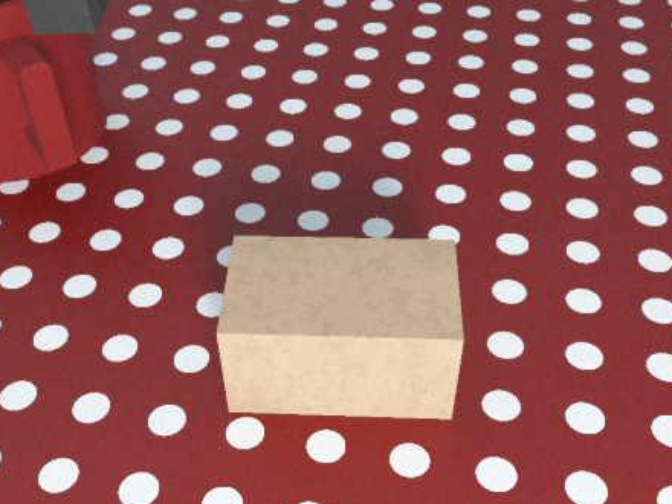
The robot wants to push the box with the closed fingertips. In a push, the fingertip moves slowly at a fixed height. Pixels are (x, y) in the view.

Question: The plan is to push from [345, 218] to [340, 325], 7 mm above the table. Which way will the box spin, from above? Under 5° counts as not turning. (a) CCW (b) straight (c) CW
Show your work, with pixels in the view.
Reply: In the view, it goes mostly down.
The center of mass is at [341, 326]. Projected to the push's height, it's at [341, 350].
The push's line passes through the center of mass.
Pushing down, through the center of mass, slides it with almost no turn.
Answer: b
